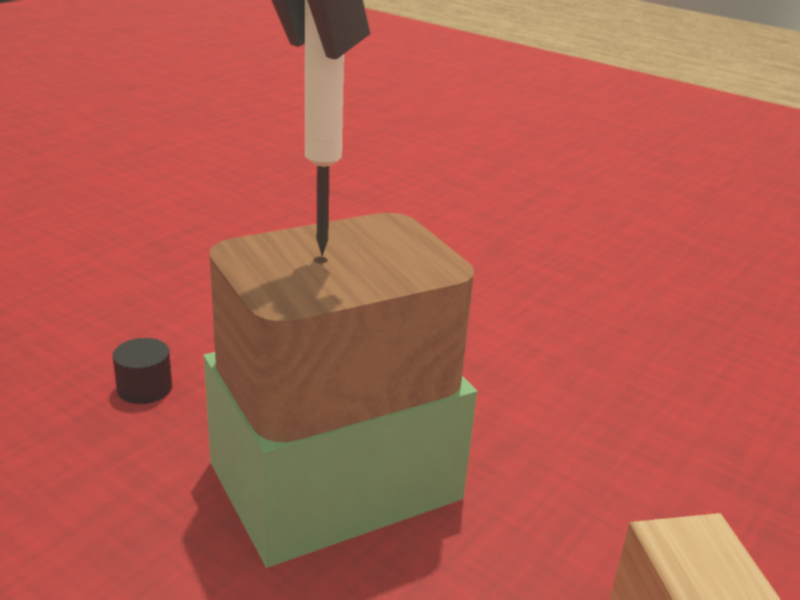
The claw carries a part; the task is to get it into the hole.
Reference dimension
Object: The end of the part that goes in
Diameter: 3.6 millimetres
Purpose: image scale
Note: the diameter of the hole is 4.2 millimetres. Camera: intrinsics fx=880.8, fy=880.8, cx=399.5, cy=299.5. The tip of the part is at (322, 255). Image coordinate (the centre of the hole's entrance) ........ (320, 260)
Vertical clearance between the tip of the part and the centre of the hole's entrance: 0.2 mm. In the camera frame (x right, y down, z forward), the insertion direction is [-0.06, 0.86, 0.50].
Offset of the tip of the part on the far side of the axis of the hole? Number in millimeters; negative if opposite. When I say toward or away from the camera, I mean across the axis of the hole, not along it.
+3
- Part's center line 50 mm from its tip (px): (324, 89)
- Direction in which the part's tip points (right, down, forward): [-0.05, 0.87, 0.50]
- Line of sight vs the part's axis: 63 deg
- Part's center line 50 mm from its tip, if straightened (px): (324, 89)
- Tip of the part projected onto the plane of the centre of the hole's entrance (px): (322, 255)
